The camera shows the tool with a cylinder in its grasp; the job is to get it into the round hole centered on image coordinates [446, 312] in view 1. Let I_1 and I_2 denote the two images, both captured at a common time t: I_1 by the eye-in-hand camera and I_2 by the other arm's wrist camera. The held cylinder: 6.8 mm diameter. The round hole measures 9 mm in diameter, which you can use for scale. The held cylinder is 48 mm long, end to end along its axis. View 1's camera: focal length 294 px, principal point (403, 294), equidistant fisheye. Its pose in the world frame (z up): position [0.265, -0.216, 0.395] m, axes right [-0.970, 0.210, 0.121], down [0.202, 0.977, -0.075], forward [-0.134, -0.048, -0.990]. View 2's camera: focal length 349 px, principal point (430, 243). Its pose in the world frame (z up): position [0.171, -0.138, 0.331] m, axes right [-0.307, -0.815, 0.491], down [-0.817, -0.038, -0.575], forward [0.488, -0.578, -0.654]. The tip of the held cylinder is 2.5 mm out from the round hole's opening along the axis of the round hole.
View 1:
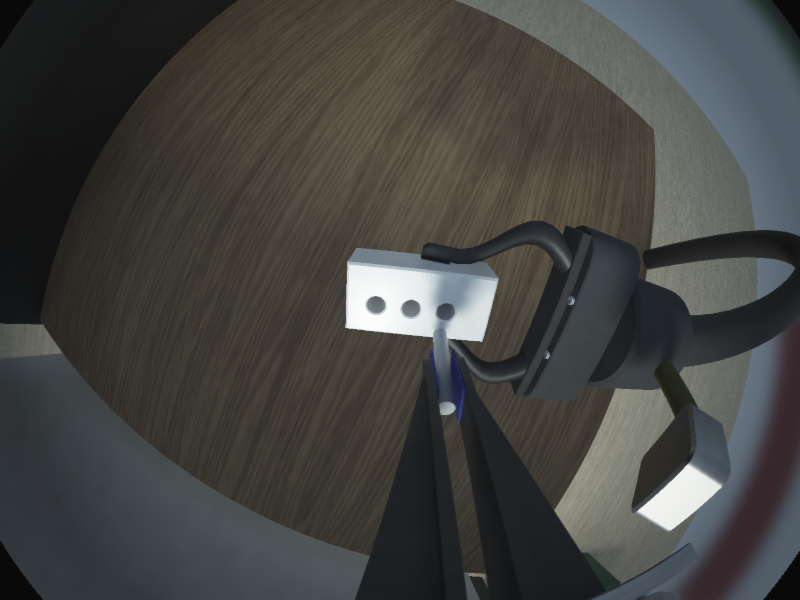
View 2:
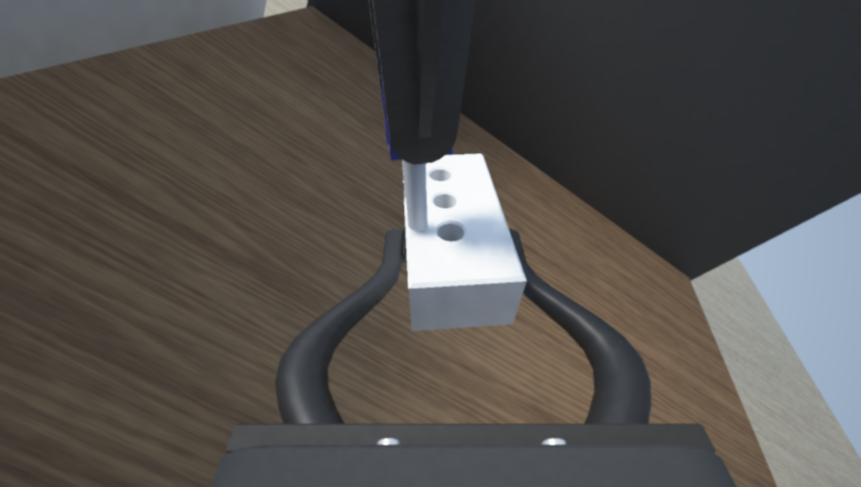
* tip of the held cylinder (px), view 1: (439, 334)
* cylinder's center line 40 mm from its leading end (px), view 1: (444, 392)
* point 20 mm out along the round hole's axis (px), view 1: (451, 335)
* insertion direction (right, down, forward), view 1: [0.02, -0.41, 0.91]
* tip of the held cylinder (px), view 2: (418, 224)
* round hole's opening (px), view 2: (450, 230)
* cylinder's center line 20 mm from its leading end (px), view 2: (414, 171)
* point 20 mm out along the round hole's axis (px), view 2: (453, 180)
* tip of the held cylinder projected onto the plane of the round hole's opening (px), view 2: (418, 229)
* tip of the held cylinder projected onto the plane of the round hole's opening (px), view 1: (439, 331)

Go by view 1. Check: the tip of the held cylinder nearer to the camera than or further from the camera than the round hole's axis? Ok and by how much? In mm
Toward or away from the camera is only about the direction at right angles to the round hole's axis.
further, 10 mm

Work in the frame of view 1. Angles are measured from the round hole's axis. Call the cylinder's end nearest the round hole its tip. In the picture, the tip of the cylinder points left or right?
right
